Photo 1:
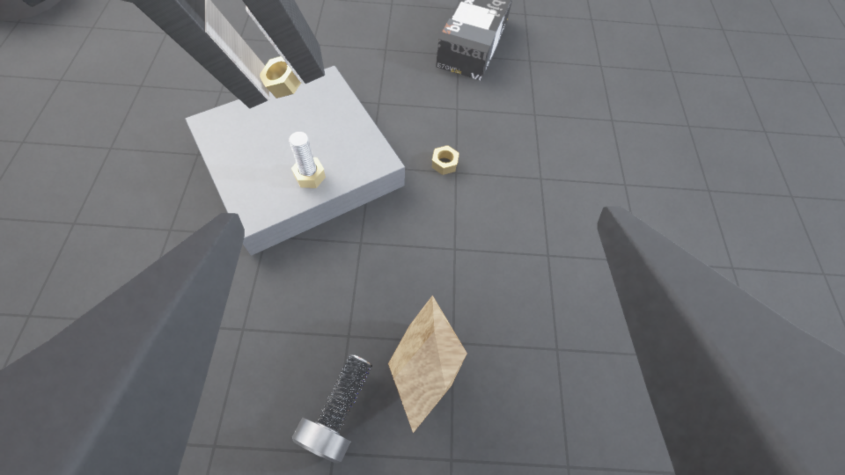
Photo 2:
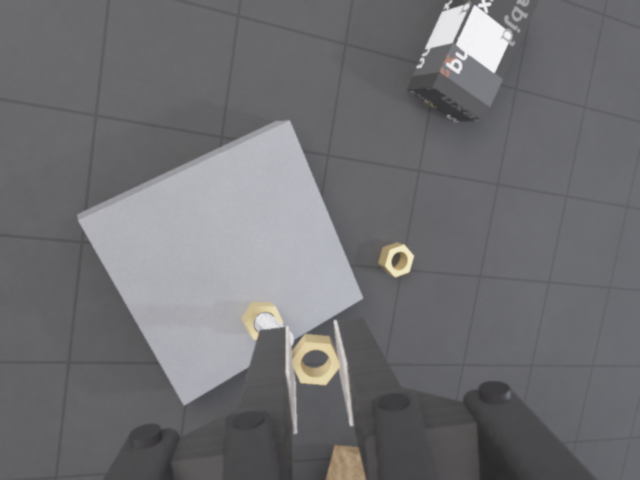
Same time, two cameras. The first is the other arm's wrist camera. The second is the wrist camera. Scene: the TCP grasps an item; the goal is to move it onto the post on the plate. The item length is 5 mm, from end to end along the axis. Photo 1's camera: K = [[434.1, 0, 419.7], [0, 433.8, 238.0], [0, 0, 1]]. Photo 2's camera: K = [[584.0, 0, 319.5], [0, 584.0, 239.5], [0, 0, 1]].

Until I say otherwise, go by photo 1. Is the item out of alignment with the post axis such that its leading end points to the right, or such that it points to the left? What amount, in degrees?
right, 20 degrees
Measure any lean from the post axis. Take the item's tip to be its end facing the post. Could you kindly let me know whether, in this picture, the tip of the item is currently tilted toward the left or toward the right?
The tip is tilted toward the right.
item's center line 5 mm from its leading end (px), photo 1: (276, 70)
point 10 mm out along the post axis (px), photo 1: (291, 115)
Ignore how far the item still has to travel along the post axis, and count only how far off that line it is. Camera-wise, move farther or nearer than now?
Nearer
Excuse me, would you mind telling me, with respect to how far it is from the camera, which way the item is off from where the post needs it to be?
Too far from the camera
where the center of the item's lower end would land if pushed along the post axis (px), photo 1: (300, 130)
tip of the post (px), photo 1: (298, 138)
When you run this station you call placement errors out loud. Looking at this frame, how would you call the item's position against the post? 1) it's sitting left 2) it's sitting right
2
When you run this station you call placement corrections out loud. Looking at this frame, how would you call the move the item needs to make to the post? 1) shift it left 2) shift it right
1
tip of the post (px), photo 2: (283, 340)
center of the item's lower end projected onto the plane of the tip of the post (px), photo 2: (285, 328)
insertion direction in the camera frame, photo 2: [-0.40, -0.17, 0.90]
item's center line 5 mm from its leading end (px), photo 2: (315, 363)
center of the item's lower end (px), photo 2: (314, 354)
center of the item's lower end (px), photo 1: (287, 83)
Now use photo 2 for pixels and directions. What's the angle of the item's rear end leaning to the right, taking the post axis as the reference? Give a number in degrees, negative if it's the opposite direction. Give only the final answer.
-20
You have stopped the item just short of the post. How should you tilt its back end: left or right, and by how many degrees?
Right, 20°
